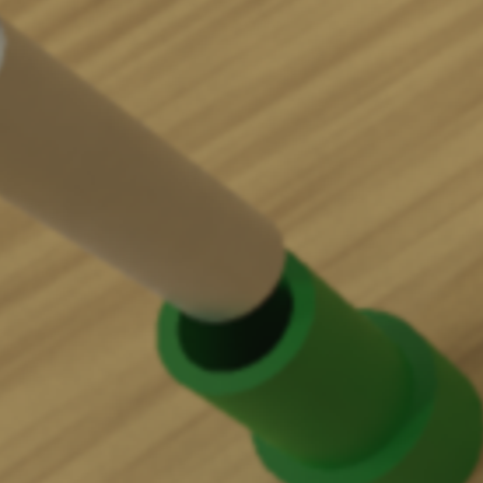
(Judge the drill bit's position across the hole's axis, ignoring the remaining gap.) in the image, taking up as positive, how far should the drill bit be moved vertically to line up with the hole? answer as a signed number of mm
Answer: -2.4 mm
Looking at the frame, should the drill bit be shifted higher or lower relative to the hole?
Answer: Lower
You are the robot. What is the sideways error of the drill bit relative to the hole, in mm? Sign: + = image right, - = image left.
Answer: +1.0 mm
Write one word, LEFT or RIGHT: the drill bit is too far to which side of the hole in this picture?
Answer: RIGHT
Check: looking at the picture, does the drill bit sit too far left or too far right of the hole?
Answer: Too far right
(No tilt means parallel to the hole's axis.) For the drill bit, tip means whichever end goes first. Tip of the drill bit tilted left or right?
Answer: Right
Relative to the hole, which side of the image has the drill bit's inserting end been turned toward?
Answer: Right
